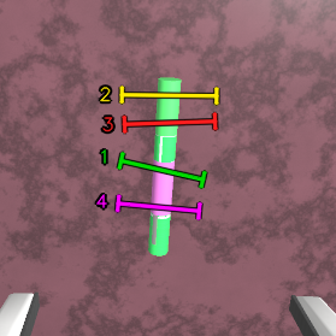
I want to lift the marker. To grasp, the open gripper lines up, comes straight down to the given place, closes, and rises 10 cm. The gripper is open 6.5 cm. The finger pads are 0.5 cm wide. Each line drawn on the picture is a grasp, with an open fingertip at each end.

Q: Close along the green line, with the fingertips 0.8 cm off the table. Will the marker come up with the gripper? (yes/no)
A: yes
